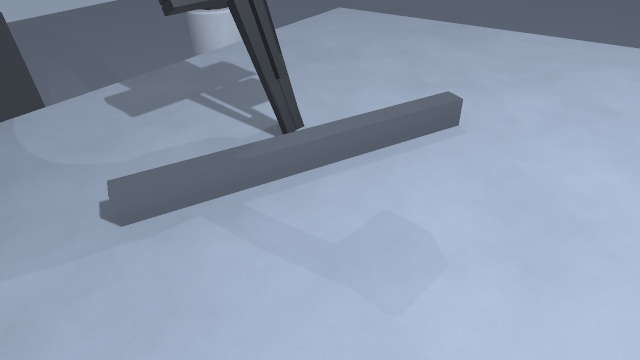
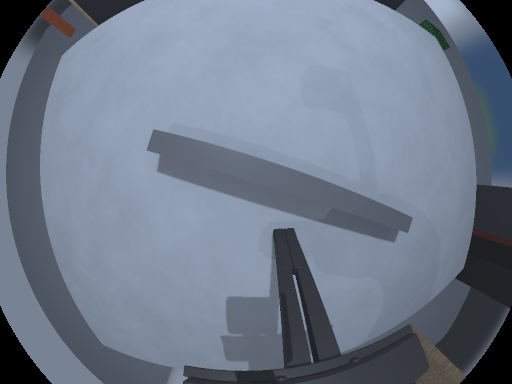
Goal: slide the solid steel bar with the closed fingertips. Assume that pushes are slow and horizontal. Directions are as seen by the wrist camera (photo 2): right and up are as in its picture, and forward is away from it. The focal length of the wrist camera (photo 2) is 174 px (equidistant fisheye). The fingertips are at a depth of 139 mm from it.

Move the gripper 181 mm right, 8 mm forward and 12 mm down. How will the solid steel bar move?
It slides along with almost no turn.

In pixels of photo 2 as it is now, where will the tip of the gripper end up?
[418, 227]

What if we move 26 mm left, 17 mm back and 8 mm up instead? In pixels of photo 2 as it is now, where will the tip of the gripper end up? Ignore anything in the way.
[250, 226]
